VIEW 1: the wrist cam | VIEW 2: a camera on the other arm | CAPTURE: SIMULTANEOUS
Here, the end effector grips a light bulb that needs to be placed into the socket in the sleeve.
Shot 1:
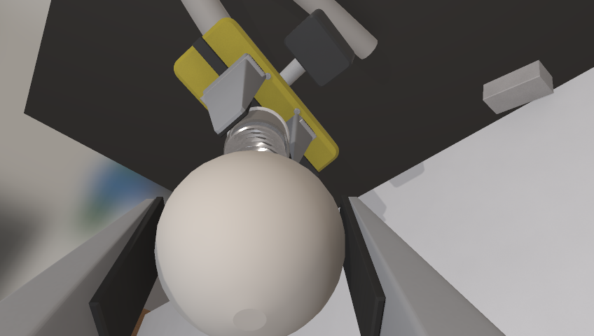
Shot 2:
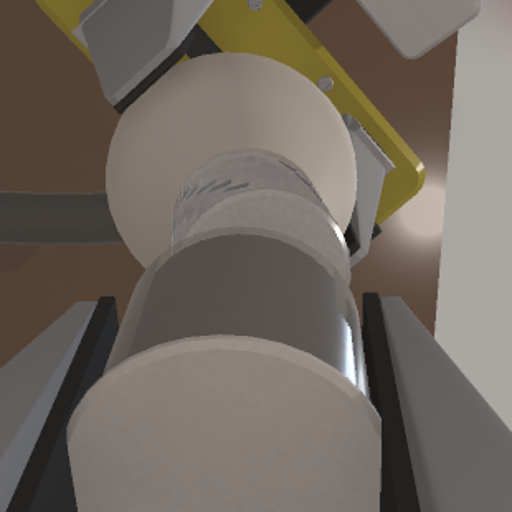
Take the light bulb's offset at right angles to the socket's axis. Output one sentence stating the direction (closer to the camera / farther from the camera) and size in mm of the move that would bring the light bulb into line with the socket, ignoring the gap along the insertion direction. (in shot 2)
Move it 2.2 mm farther from the camera.

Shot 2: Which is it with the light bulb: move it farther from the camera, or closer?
Move it farther from the camera, 2.2 mm.

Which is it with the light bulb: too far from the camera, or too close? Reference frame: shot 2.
Too close to the camera, 2.2 mm.

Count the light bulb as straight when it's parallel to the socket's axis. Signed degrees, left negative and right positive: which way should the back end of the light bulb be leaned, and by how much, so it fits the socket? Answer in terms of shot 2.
+8°

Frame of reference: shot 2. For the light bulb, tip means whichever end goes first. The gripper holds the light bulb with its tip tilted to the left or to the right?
The tip is tilted to the right.

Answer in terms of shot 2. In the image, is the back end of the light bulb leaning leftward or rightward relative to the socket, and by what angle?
Leftward, 8°

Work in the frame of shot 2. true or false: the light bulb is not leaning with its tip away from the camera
true

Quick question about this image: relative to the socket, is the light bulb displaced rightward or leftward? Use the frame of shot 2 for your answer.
It's displaced rightward.

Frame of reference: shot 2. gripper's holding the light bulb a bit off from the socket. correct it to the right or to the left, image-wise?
to the left
